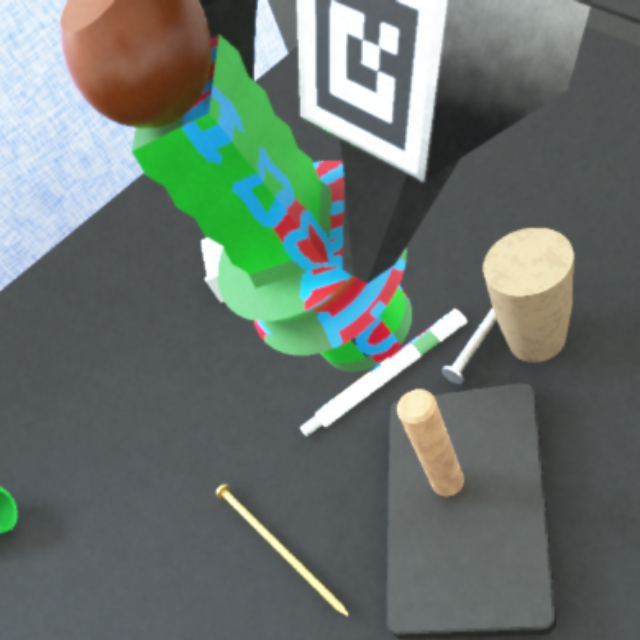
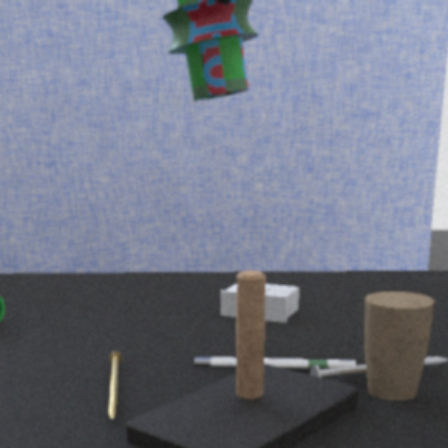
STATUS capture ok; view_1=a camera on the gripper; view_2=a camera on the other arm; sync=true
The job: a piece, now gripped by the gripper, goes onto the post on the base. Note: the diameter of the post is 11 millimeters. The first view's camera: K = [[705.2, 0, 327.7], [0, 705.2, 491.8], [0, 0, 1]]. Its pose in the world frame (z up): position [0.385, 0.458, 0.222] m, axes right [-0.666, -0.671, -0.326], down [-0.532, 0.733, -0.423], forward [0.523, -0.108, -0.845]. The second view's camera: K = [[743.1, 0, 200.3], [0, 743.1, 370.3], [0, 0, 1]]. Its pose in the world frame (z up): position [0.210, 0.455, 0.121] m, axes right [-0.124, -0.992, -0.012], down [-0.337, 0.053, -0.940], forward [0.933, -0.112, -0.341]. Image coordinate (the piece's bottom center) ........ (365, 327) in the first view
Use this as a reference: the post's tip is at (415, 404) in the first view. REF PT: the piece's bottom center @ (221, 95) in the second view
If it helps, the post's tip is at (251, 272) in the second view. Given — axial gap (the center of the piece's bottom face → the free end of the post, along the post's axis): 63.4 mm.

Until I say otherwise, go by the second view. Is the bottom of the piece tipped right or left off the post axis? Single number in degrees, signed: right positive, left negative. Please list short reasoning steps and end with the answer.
Bottom at (221, 95)
20 mm back along its center line: (210, 29)
If it were straight, that would be at (221, 28)
The difference has a component of 10.5 px left
At about 3.16 px/mm, that's 10.5 / 3.16 = 3.3 mm
Its rear end leans asin(3.3 / 20) = 9° that way, so its bottom points right
Final answer: 9
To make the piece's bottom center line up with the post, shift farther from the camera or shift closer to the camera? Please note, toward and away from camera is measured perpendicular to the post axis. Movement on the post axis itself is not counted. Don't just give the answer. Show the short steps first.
The second view: bottom at (221, 95), post at (251, 272)
The first view: bottom at (365, 327), post at (415, 404)
Let g be the gap along the axis, d the offset away from the second view's camera, and s the offset to the right in the second view
s ≈ -10.8 mm
In the second view it looks 57.2 mm out along the axis: 0.98 g + 0.22 d = 57.2
In the first view it looks 16.6 mm out along the axis: 0.57 g + 0.77 d + 0.27 s = 16.6
Solving: g = 63.2 mm, d = -21.4 mm
Final answer: Farther
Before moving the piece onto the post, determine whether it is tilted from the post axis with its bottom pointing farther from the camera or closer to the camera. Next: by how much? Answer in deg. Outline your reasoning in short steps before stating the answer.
If it were straight, the piece would be seen about 90° from end-on
It's seen about 93° from end-on
Its rear end leans 93 - 90 = 3° farther from the camera, so its bottom points closer to the camera
Final answer: Closer, 3 deg
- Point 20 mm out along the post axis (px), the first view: (398, 362)
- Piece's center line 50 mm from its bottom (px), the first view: (197, 120)
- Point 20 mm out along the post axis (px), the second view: (251, 220)
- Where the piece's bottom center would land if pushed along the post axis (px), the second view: (221, 286)
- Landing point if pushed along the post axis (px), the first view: (434, 478)
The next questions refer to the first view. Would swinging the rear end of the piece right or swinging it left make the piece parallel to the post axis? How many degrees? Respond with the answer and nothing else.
Right, 10 deg
